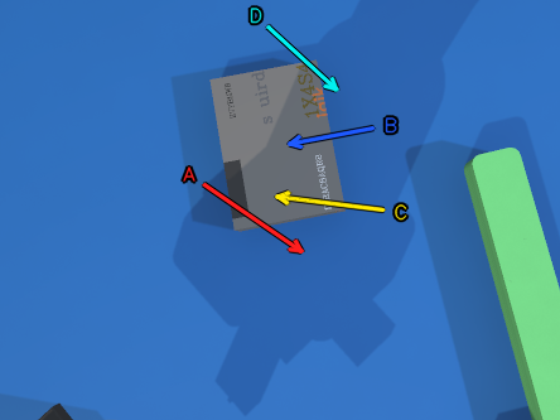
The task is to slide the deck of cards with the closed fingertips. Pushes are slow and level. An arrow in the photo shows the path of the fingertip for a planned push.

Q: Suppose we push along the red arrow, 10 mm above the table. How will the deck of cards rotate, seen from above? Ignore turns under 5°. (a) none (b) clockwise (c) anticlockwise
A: c
